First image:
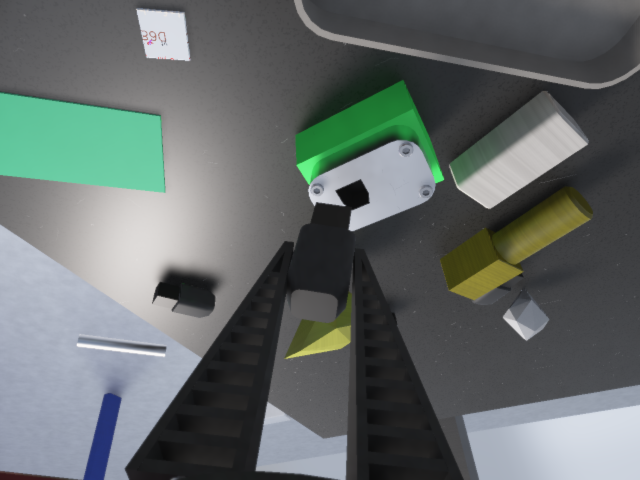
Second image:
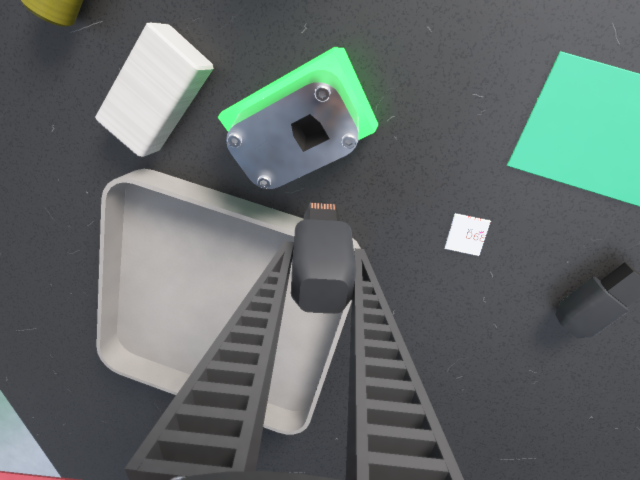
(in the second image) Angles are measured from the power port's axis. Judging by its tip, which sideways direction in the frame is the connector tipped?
Left
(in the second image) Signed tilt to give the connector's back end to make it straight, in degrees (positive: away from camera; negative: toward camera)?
+3.8°
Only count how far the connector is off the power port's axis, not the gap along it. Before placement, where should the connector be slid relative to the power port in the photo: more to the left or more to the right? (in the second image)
It should be slid more to the left.
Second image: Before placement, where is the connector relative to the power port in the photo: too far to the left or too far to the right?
It's too far to the right.
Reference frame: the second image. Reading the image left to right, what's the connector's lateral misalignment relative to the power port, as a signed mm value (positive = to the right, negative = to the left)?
+10.4 mm
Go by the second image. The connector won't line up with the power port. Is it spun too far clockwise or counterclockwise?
It's spun 33.6° too far clockwise.
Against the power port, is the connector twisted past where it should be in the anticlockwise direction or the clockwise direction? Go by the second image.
clockwise
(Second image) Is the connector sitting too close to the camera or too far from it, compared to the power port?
Too far
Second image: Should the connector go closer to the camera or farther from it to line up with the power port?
Closer
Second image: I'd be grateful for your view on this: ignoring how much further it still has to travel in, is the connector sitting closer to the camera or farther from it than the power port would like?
farther
